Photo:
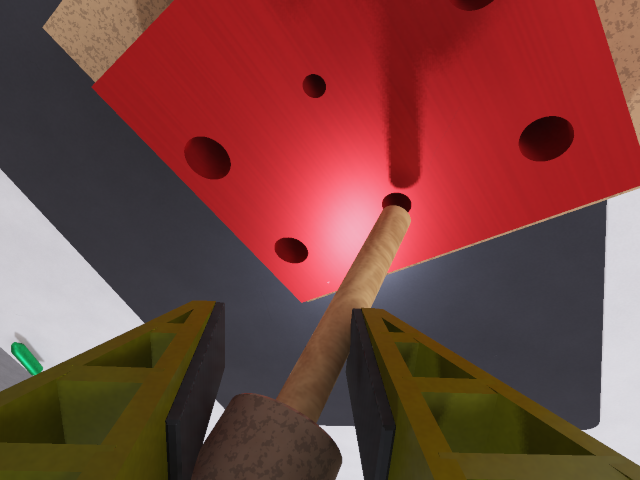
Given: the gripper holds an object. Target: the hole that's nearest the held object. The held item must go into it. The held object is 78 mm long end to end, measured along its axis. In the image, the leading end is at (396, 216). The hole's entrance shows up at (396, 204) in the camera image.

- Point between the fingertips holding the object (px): (287, 338)
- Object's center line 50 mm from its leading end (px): (304, 394)
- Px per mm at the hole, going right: 3.9
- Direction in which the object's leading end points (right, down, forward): [0.42, -0.62, 0.66]
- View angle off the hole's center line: 36 degrees
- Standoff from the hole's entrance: 0.76 cm
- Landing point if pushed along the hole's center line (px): (398, 198)

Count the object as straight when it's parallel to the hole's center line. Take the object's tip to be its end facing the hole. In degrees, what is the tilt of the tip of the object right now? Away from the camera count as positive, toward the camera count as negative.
-2°

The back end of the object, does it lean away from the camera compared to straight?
Yes

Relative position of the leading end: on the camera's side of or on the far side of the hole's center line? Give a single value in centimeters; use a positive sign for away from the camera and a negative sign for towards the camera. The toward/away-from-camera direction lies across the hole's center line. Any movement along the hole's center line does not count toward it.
-0.19

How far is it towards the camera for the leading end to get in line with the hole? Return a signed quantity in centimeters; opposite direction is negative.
-0.19

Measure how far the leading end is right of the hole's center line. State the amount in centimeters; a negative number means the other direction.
0.03

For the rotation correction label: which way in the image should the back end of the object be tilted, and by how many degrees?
Right, 14°

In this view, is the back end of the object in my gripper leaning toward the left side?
Yes
